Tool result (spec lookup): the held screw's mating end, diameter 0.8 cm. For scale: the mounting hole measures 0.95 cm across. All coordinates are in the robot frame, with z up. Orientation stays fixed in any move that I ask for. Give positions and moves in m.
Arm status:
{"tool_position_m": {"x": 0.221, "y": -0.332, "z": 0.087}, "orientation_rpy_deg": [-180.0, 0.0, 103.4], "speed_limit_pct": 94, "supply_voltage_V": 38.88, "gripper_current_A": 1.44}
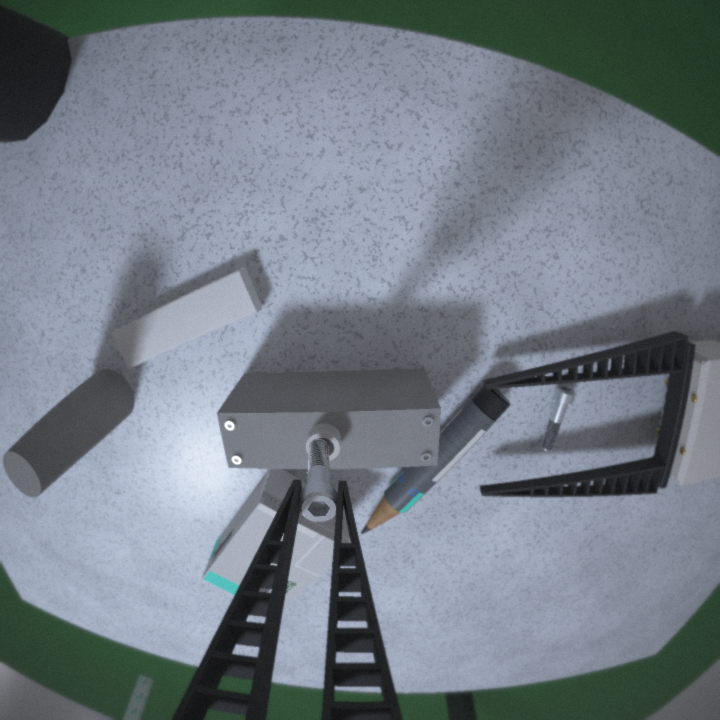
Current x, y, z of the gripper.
{"x": 0.221, "y": -0.332, "z": 0.087}
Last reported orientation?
[-180.0, 0.0, 103.4]
